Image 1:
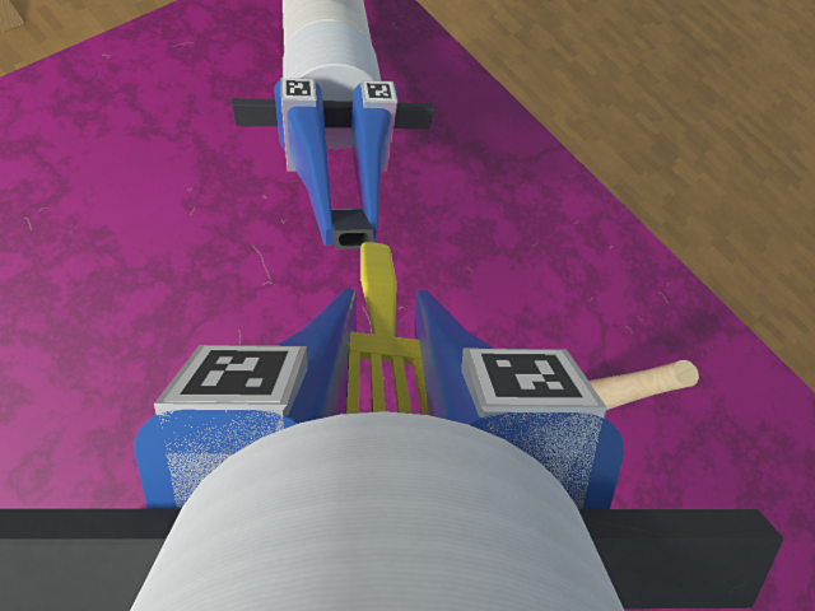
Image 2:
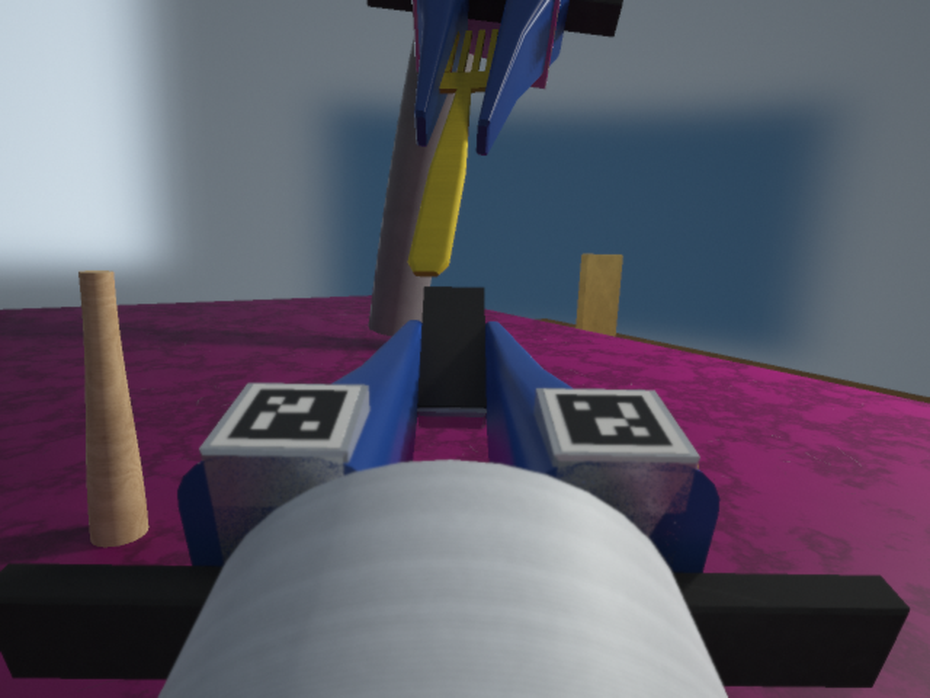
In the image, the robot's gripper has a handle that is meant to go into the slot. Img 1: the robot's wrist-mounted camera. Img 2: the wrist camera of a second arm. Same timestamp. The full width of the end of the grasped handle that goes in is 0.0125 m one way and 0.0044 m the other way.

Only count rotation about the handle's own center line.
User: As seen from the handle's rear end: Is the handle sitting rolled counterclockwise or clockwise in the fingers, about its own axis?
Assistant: Clockwise
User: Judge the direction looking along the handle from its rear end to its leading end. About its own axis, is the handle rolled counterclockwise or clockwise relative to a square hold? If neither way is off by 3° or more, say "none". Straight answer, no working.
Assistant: Clockwise
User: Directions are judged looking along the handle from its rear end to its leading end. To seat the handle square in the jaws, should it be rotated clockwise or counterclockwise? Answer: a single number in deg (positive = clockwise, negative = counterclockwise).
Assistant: -8.4
